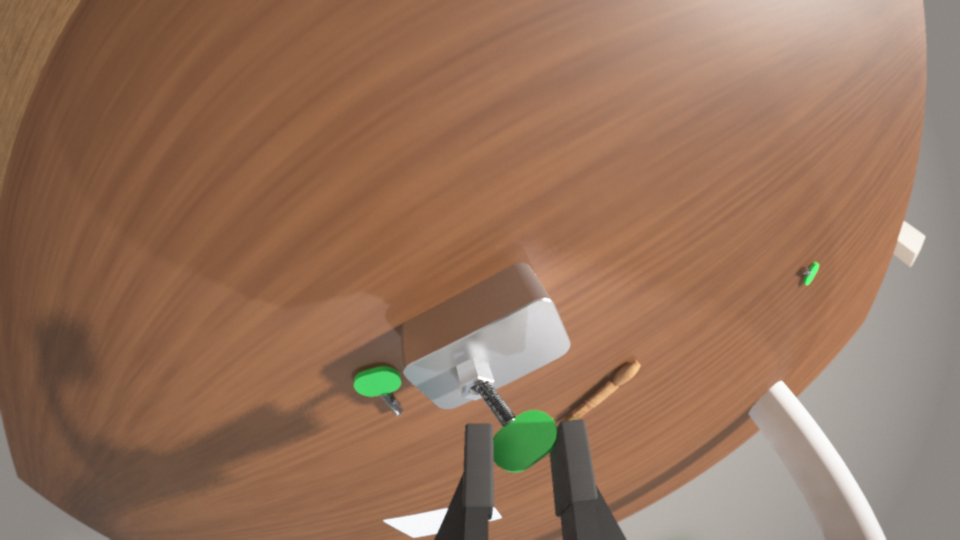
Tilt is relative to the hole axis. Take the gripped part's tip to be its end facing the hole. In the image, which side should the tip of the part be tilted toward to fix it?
Right
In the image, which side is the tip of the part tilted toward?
Left
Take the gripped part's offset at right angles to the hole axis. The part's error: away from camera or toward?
Toward the camera.
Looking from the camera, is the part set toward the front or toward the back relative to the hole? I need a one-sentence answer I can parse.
It is set toward the front.
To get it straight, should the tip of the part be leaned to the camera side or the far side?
Lean it 3° to the far side.
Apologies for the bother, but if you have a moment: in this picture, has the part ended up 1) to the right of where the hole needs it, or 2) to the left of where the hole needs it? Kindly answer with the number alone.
1
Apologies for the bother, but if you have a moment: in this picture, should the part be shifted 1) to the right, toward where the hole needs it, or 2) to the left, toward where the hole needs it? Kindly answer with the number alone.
2
